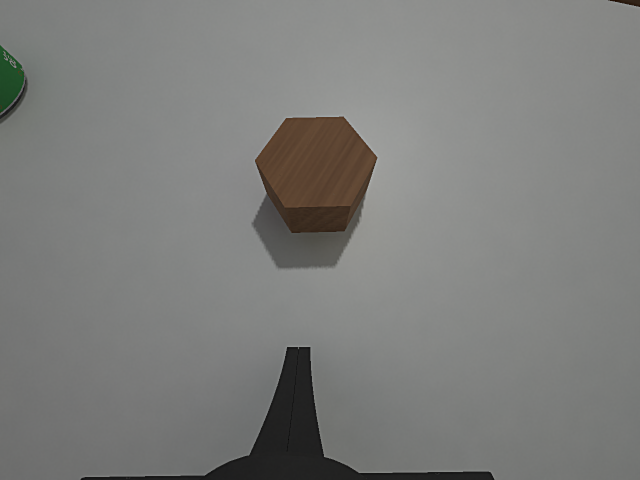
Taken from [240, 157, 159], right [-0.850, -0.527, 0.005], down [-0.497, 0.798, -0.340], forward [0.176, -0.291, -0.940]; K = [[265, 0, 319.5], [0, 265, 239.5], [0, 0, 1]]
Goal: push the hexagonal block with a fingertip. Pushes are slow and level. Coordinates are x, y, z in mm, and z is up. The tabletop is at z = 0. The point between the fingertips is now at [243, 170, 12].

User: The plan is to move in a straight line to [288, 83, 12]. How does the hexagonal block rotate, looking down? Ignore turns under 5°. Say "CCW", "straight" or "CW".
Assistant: straight

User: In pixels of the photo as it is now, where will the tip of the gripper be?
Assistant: [316, 188]

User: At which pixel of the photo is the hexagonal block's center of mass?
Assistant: [316, 177]

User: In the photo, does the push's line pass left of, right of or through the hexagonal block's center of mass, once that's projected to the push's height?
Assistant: Through it

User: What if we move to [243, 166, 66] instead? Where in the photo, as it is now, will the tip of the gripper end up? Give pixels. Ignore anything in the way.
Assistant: [294, 356]

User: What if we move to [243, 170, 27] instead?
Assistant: [296, 358]

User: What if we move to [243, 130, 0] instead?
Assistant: [337, 291]

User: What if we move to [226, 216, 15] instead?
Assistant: [272, 476]
